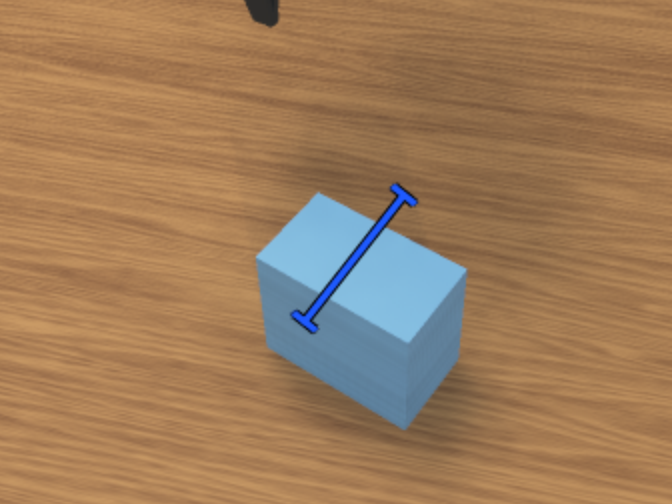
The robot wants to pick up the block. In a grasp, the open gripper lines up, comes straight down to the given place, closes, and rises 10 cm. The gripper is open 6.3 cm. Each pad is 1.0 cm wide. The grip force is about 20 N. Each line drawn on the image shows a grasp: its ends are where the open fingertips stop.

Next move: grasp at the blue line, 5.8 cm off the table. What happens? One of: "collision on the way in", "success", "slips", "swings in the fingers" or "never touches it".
never touches it
